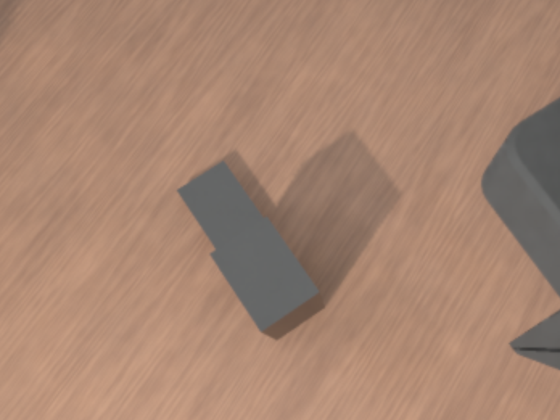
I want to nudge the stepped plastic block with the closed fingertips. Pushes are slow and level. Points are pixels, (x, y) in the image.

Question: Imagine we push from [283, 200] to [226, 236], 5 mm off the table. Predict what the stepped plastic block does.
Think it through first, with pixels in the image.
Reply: In the image, it goes mostly left.
The center of mass is at [264, 270]. Projected to the push's height, it's at [269, 277].
The push's line passes above the center of mass.
Pushing left, above the center of mass, turns it counterclockwise.
Answer: It slides, and turns counterclockwise by about 30° (seen from above).
